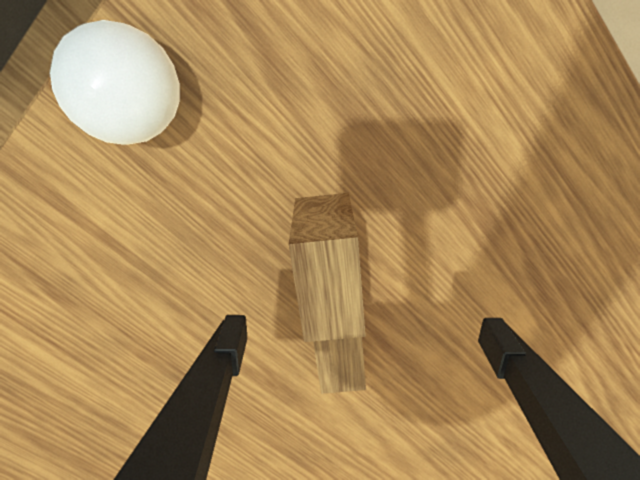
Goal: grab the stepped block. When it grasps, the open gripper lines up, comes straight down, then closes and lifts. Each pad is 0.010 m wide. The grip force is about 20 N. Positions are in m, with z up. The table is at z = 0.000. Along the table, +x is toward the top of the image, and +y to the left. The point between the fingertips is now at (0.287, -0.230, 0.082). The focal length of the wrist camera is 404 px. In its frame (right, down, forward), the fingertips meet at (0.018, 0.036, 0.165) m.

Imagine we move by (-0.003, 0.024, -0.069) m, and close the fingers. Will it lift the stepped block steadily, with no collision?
Yes
